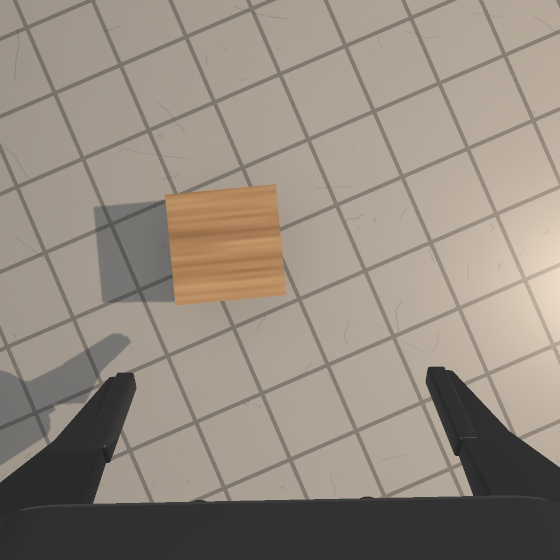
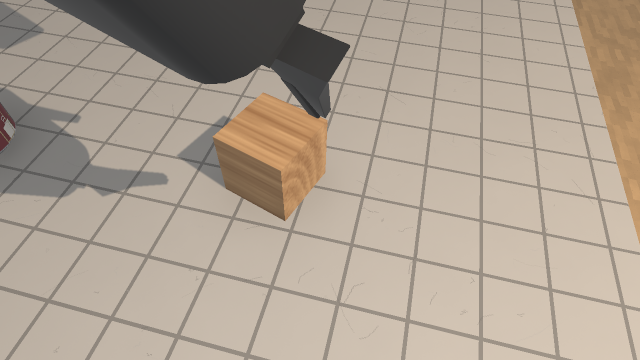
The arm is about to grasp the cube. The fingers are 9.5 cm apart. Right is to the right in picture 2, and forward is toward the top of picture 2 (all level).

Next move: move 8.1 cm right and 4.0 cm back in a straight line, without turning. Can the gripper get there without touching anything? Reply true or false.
true
